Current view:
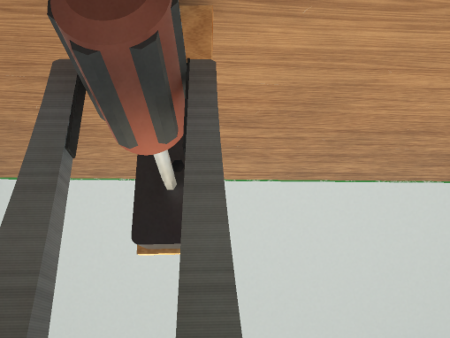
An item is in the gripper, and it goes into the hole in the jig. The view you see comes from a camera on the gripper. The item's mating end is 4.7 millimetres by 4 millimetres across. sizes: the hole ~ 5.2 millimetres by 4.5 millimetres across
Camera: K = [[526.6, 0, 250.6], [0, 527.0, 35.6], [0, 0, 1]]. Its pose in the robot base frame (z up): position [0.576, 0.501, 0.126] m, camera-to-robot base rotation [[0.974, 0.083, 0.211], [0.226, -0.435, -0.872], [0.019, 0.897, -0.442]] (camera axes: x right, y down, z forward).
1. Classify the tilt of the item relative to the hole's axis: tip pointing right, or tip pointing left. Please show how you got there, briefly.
Tip at (170, 184)
50 mm back along its center line: (155, 136)
If it were straight, that would be at (145, 151)
The difference has a component of 9.1 px right
At about 3.42 px/mm, that's 9.1 / 3.42 = 2.7 mm
Its back end leans asin(2.7 / 50) = 3° that way, so its tip points left
Answer: left
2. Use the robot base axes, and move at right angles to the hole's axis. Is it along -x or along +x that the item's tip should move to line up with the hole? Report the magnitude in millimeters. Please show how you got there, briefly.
Move right ≈ 2.2 mm, along [0.97, 0.24, 0.02]
Move down in the image ≈ -7.0 mm, along [-0.02, 0.00, 1.00]
x: 2.2 × 0.97 + -7.0 × -0.02 = 2.3 mm
Answer: +x, 2.3 mm
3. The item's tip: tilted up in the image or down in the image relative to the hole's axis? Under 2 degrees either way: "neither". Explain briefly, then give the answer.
Tip at (170, 184)
50 mm back along its center line: (155, 136)
If it were straight, that would be at (145, 151)
The difference has a component of 15.8 px up in the image
At about 3.39 px/mm, that's 15.8 / 3.39 = 4.7 mm
Its back end leans asin(4.7 / 50) = 5° that way, so its tip points down in the image
Answer: down
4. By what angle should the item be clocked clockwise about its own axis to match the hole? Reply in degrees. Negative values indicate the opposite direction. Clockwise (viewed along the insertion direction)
0
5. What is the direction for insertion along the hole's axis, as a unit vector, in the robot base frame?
[0.24, -0.97, 0.00]
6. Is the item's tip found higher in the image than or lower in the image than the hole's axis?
lower
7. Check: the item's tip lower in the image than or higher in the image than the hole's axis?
lower
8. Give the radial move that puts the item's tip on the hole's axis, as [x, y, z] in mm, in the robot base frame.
[2.3, 0.6, -7.0]
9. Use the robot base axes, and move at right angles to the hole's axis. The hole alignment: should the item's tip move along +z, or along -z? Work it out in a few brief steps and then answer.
Move right ≈ 2.2 mm, along [0.97, 0.24, 0.02]
Move down in the image ≈ -7.0 mm, along [-0.02, 0.00, 1.00]
z: 2.2 × 0.02 + -7.0 × 1.0 = -7.0 mm
Answer: -z
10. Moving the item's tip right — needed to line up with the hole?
yes
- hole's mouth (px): (177, 165)
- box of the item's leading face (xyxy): [164, 179, 176, 190]
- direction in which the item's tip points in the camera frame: [-0.04, 0.52, 0.85]
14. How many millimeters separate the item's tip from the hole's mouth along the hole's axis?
Unclear when looking along the axis: about 0 to 4 mm. A side view would settle it.
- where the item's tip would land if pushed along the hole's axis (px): (170, 184)
